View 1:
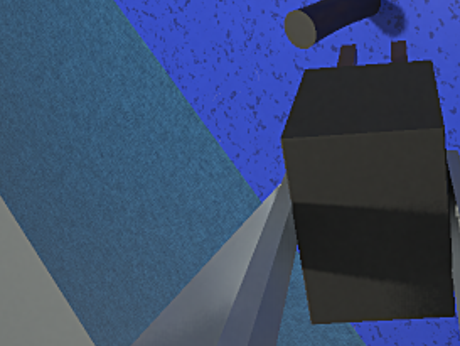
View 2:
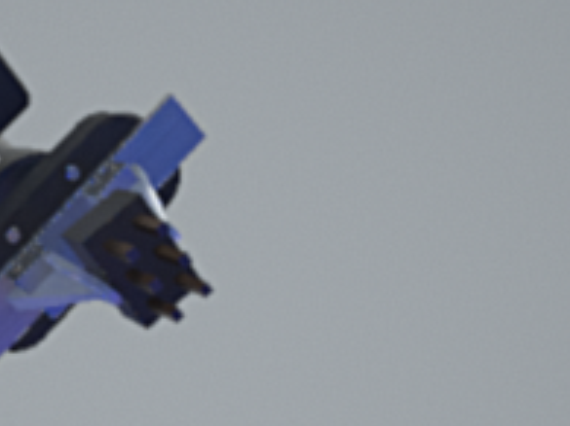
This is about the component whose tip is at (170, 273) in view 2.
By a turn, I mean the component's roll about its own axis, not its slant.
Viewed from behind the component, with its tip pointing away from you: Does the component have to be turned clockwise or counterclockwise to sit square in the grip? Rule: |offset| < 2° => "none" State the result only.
Clockwise
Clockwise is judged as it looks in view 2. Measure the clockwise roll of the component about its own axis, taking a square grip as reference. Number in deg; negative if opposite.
+7
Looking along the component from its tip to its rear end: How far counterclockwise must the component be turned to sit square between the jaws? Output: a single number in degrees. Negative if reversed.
+7
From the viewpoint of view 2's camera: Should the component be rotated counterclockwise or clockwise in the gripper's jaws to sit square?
Counterclockwise
